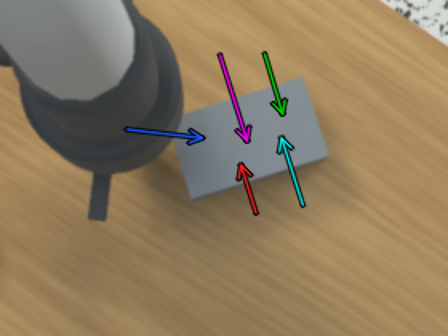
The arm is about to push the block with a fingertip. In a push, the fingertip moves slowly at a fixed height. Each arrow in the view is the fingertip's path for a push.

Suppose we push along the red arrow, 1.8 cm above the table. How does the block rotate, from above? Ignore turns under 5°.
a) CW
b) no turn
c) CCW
a
